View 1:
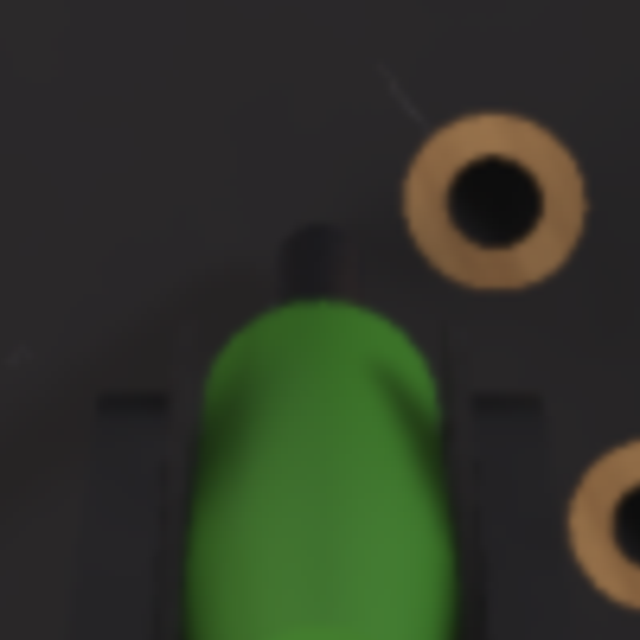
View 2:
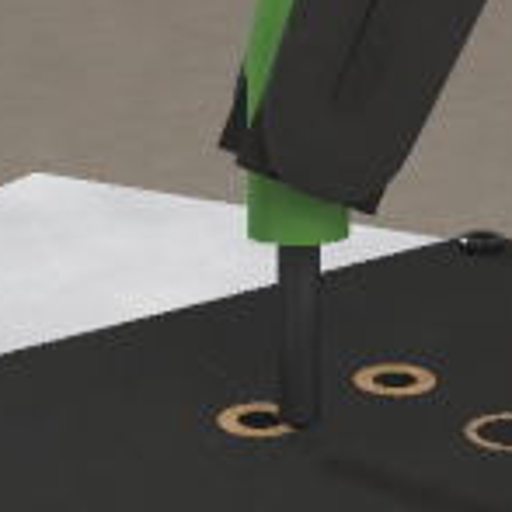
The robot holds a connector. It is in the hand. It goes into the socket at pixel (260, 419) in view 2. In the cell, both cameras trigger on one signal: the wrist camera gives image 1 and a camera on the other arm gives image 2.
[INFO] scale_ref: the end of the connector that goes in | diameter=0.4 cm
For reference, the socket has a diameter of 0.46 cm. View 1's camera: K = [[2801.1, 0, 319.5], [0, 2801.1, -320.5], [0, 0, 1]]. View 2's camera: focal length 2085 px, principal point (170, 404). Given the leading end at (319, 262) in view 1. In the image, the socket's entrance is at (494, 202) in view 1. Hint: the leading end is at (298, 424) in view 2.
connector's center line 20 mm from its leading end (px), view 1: (319, 435)
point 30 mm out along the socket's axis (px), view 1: (455, 450)
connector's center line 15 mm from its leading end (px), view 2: (298, 267)
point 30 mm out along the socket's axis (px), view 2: (259, 119)
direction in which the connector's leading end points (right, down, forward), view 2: [0.02, 0.96, 0.28]
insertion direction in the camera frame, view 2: [0.02, 0.92, 0.38]
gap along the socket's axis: 2.7 mm
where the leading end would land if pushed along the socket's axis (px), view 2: (298, 450)
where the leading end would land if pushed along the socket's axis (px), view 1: (325, 244)

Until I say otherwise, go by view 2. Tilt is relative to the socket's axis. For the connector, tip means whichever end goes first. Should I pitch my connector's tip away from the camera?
Yes.

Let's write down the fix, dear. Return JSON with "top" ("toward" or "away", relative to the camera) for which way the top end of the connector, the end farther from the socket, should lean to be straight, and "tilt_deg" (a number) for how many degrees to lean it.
{"top": "toward", "tilt_deg": 6}

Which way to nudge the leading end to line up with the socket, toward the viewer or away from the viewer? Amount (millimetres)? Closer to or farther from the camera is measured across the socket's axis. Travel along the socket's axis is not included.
7.3 mm away

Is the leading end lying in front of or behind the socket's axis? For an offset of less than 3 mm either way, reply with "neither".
in front

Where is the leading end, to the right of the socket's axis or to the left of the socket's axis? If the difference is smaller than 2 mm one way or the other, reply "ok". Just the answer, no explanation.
right

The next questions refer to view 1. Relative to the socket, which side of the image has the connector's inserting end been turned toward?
Left

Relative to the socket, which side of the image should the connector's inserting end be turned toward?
Right
